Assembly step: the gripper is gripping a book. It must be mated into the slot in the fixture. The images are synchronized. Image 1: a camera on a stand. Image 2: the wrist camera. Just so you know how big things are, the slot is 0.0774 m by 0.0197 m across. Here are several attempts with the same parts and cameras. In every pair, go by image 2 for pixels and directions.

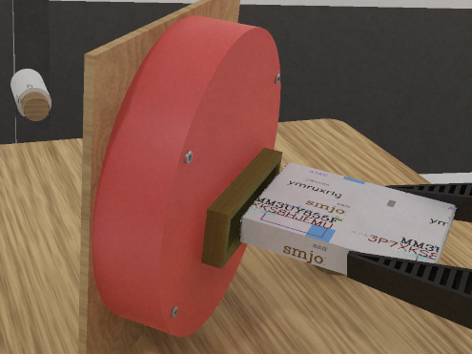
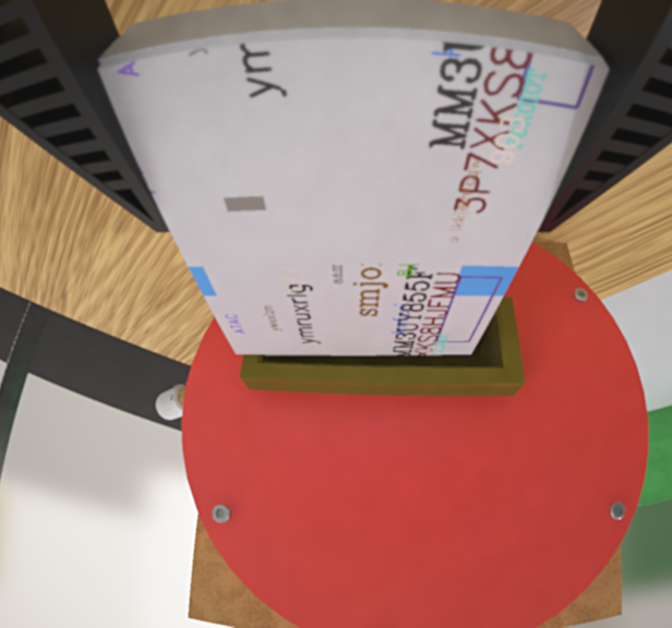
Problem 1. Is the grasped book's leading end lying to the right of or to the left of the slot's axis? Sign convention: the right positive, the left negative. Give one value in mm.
-10
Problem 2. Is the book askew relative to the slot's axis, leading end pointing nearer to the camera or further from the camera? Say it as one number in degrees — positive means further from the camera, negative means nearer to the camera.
1
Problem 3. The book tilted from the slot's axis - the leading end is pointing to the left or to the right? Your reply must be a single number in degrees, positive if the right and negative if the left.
-2
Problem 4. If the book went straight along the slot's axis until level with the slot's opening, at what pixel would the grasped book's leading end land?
(353, 338)

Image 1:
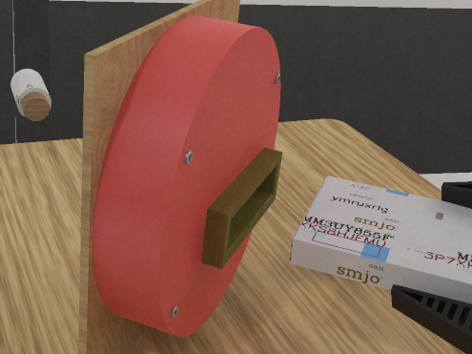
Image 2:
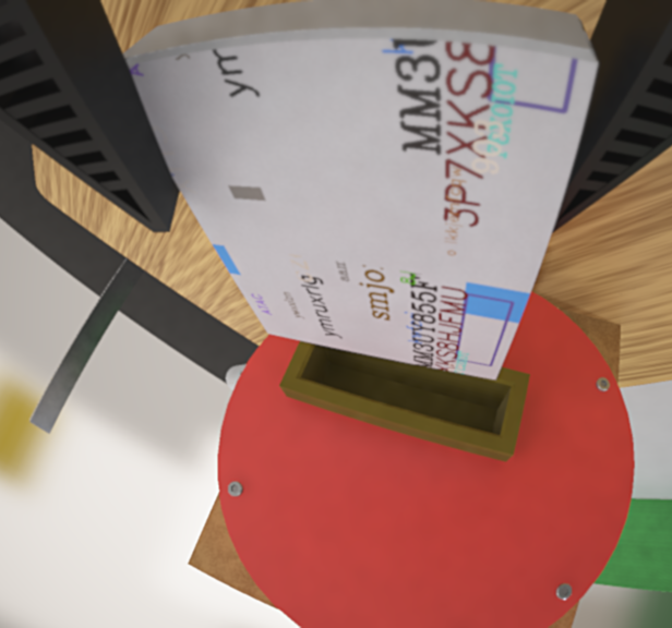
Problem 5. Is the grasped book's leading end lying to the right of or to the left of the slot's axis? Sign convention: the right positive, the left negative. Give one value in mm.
-7
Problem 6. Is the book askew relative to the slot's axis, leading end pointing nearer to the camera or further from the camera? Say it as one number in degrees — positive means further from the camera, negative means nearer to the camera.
1
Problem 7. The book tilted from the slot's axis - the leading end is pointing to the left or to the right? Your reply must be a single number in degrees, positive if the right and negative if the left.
2
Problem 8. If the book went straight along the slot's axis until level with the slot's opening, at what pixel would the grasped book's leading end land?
(386, 373)
